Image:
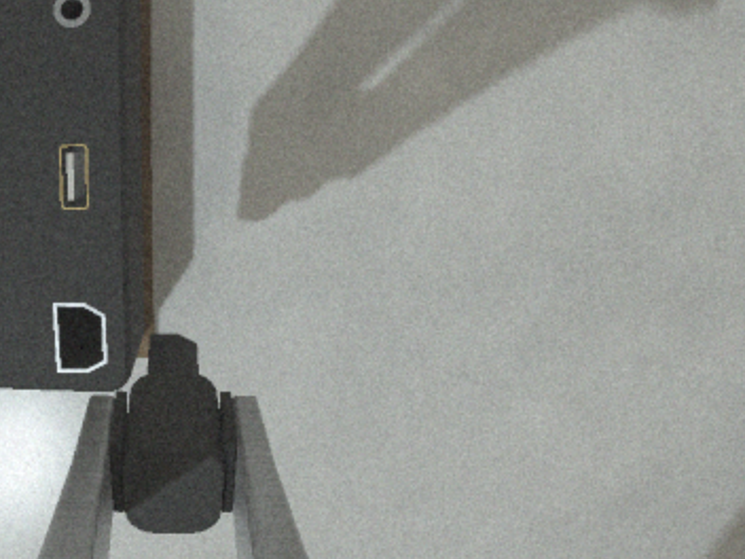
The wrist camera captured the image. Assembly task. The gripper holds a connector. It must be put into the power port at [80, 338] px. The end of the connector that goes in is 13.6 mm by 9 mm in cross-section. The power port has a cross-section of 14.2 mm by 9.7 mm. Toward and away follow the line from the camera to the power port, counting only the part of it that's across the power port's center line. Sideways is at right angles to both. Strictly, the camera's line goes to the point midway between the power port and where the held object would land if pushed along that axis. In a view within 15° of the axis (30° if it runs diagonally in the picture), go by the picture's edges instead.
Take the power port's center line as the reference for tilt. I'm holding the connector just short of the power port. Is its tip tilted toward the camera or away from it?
Toward the camera.
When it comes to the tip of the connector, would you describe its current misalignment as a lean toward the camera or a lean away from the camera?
Toward
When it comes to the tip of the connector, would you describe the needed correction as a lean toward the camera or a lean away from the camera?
Away
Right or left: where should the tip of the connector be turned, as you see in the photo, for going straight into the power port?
right
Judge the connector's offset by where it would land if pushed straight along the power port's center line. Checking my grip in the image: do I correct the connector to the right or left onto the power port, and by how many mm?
Left, 19.6 mm
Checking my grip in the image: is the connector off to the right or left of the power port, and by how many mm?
Right, 19.6 mm
